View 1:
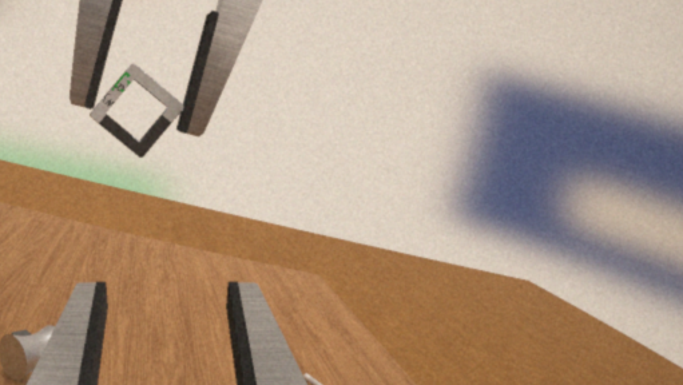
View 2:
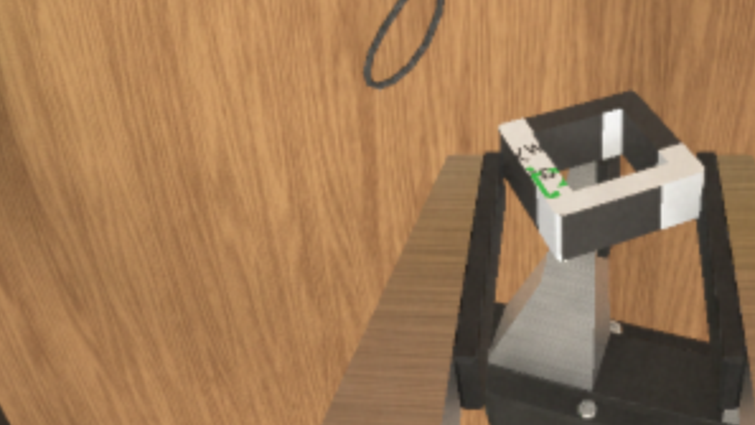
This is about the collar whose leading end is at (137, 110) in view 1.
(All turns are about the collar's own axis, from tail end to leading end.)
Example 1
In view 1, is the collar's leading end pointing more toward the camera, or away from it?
Toward

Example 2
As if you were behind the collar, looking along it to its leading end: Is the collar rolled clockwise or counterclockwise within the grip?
Counterclockwise

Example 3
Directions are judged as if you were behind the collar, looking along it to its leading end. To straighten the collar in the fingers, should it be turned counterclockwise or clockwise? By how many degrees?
25° clockwise
